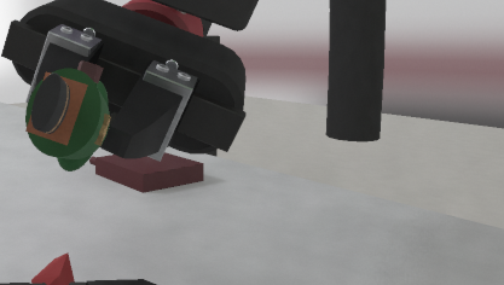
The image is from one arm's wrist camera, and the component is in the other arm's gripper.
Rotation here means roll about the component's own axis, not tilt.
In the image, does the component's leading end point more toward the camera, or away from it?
Toward
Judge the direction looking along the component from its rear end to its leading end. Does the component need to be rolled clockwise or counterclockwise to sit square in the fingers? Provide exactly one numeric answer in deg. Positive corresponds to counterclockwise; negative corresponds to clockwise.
5.3
